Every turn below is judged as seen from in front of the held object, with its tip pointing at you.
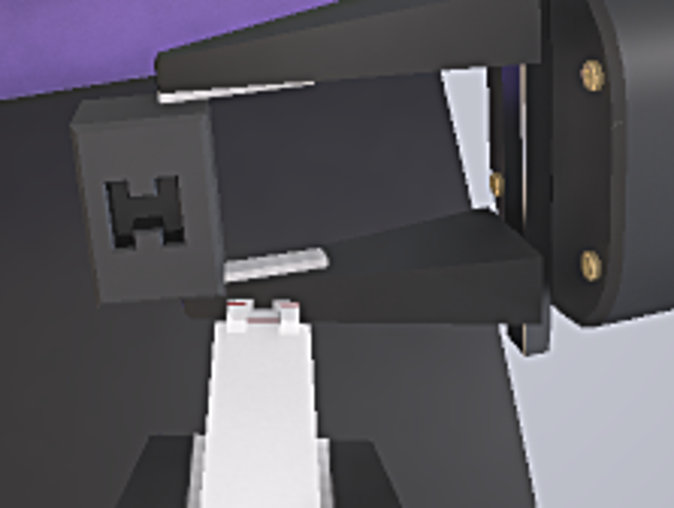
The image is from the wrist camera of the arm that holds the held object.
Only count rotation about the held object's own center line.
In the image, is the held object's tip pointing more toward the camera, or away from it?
Away
